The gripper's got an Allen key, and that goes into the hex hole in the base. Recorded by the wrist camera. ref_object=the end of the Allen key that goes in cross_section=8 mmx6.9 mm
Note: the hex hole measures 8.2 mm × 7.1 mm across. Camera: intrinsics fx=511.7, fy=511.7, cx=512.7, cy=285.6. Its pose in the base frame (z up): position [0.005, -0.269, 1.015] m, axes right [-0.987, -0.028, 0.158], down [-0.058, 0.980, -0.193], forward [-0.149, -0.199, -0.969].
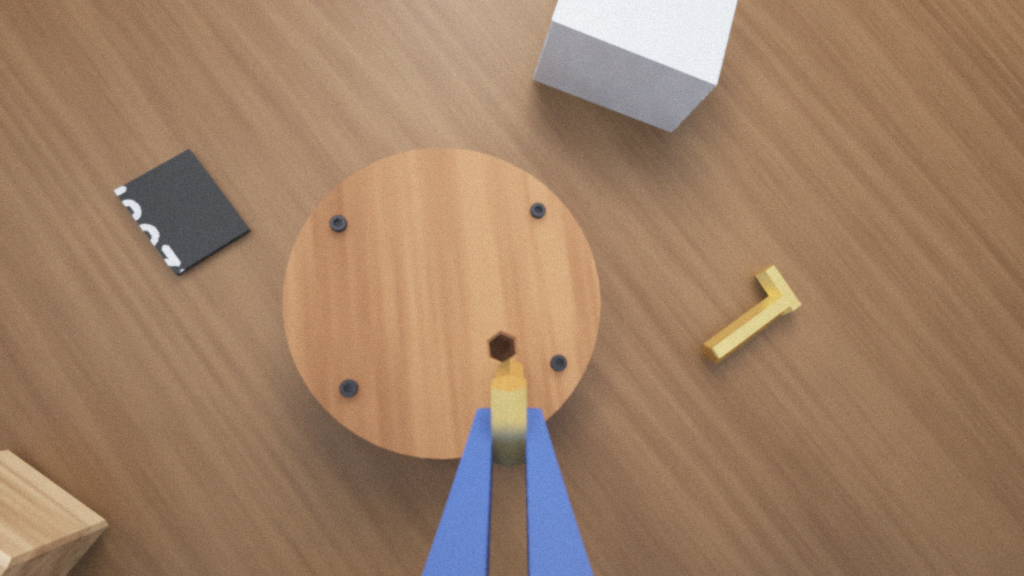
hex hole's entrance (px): (502, 348)
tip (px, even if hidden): (510, 371)
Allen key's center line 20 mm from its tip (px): (509, 405)
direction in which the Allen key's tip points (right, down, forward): [0.00, -0.23, 0.97]
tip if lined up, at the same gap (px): (503, 347)
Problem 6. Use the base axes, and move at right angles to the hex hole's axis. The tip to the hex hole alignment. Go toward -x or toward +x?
+x
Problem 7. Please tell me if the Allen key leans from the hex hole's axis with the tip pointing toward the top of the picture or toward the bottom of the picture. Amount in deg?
up, 25 deg
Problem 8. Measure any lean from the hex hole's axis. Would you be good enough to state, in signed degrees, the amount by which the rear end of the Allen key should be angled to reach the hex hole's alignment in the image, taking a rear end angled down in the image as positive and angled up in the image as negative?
-25°
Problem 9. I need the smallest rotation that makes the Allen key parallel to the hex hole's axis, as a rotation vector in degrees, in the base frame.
[25, -8, 0]
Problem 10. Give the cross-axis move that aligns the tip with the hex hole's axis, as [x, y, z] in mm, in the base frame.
[2.0, -6.3, 0.0]
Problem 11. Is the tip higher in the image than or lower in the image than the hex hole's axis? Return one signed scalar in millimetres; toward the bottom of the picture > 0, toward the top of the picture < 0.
6.4
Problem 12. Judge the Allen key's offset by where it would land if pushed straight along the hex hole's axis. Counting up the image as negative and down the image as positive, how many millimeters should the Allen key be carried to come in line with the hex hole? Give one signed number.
-6.4 mm
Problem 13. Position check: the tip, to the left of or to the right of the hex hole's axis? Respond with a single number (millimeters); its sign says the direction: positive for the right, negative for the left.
1.8
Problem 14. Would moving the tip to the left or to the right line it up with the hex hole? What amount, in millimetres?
left, 1.8 mm
